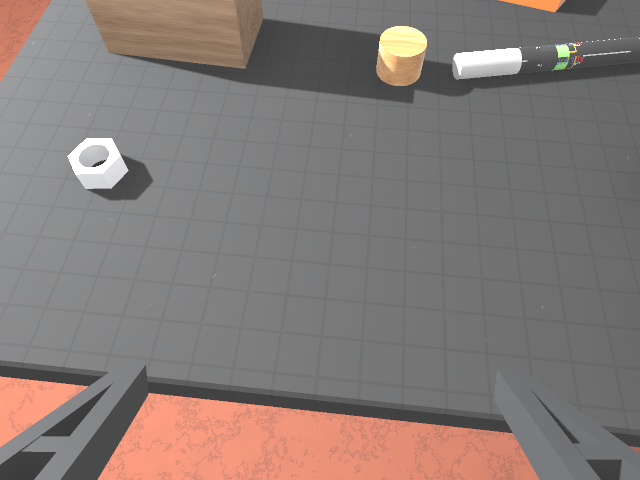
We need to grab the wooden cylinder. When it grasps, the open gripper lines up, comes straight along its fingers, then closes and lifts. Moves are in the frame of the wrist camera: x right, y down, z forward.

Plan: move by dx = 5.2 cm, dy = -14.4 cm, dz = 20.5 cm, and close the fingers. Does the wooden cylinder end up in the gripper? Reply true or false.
false
